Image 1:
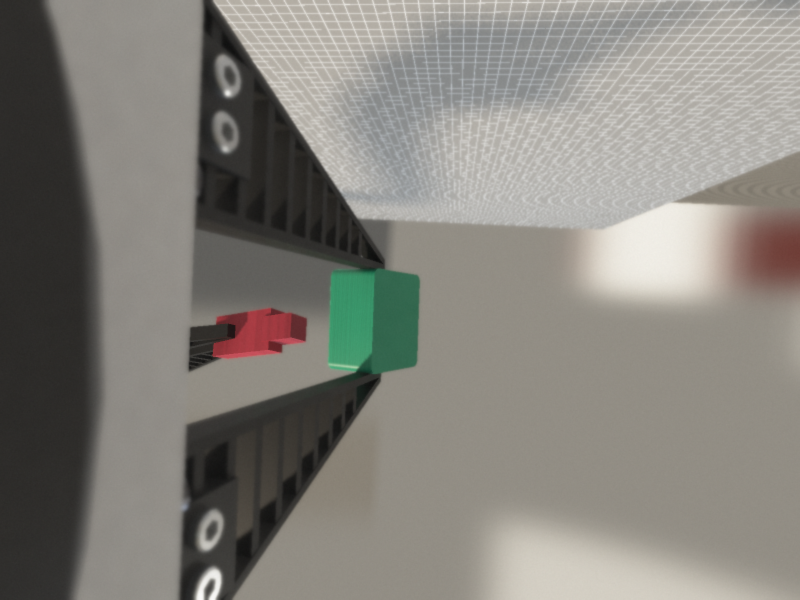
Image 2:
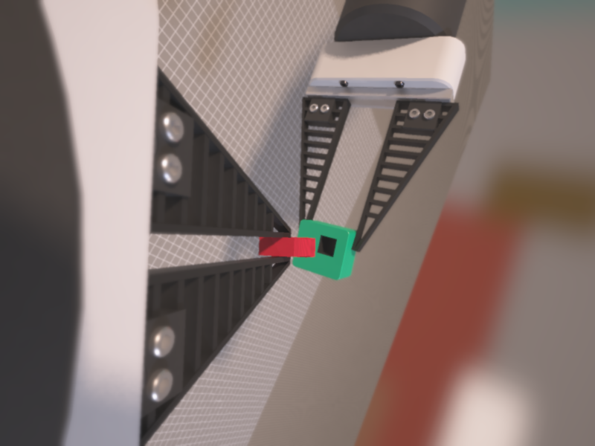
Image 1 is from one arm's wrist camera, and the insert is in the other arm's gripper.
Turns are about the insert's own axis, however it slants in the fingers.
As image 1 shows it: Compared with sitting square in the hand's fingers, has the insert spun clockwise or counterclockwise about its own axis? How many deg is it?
0 degrees
